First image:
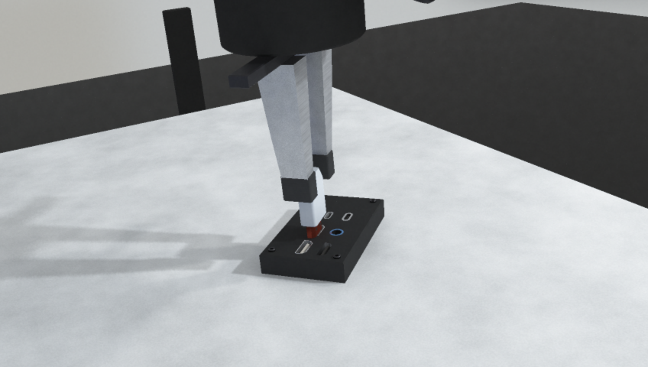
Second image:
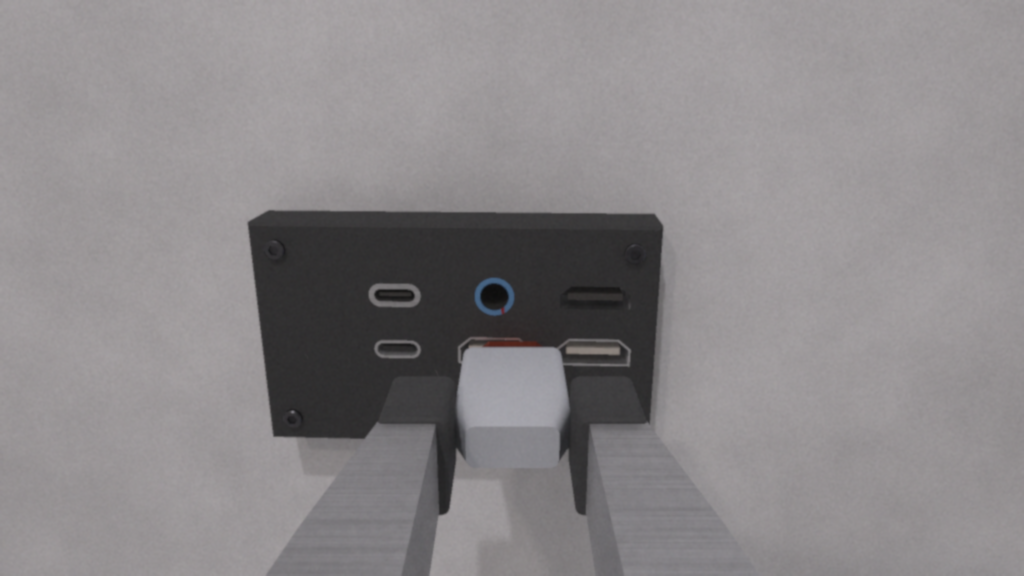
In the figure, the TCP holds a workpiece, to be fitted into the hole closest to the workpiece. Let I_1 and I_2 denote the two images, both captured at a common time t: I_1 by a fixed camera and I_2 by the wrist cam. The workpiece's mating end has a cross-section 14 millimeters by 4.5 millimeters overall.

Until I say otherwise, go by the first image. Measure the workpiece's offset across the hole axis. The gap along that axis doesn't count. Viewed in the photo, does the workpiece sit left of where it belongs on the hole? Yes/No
Yes
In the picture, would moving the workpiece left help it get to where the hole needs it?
No
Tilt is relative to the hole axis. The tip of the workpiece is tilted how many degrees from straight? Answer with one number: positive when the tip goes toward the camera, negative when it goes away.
-2°
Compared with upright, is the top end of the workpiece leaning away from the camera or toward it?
toward
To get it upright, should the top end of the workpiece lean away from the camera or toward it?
away
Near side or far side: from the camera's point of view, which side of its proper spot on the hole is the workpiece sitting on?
Near side
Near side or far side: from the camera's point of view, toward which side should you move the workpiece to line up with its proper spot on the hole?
Far side
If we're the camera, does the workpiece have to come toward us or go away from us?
away from us
